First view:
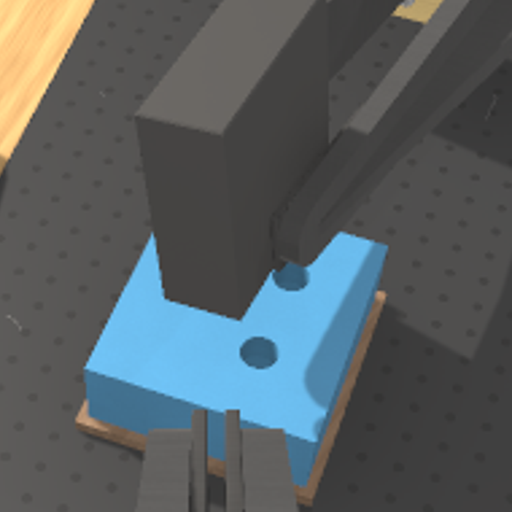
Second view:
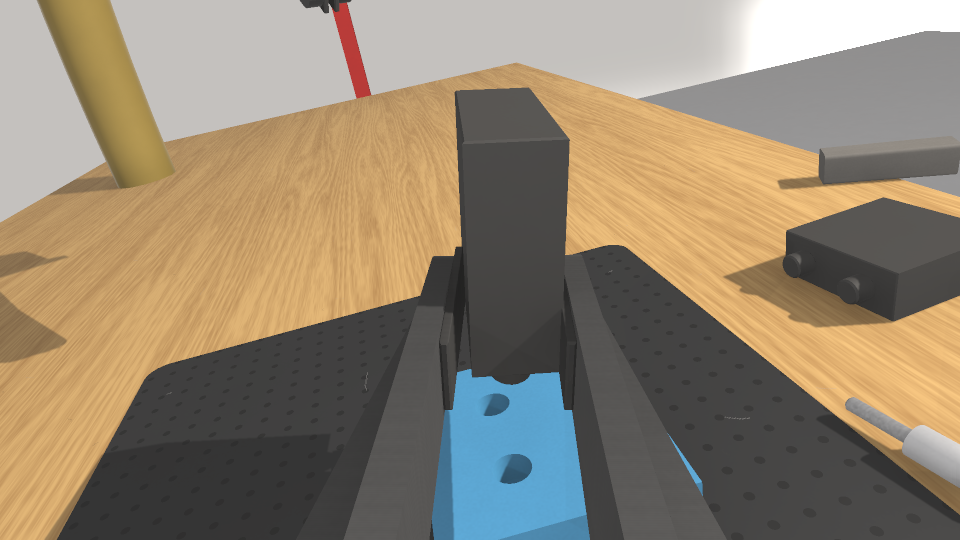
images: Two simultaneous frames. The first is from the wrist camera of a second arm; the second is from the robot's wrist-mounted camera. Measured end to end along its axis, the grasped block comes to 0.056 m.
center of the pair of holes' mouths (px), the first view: (275,313)
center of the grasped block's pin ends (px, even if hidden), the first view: (251,264)
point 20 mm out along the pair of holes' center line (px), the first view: (283,259)
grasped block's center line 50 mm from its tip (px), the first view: (236,75)
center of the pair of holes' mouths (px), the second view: (501,434)
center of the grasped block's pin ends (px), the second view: (504,343)
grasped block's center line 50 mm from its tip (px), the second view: (502,139)
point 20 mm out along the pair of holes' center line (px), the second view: (486,368)
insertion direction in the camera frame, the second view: [0.19, 0.89, 0.42]
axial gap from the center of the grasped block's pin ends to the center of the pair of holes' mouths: 21.9 mm
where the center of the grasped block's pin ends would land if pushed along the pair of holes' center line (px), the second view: (519,414)
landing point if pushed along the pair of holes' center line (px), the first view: (244,323)
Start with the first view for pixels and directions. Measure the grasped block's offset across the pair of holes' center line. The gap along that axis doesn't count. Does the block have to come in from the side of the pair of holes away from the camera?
No
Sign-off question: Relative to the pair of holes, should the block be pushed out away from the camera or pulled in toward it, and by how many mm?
Out away from the camera, 4.1 mm
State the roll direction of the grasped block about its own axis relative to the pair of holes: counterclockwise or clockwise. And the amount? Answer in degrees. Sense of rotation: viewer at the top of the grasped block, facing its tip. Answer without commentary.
clockwise, 6.1 degrees
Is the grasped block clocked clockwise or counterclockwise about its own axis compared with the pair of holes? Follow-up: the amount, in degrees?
clockwise, 6.1 degrees
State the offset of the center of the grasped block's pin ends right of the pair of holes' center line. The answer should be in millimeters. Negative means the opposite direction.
-7.1
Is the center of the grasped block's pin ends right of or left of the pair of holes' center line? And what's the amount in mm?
left, 7.1 mm
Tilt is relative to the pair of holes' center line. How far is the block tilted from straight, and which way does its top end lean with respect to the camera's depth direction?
5.1 degrees, top end away from the camera
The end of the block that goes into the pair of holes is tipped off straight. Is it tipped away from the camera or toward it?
toward
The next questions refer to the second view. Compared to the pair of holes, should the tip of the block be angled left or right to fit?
Right.
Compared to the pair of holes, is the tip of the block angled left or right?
Left.
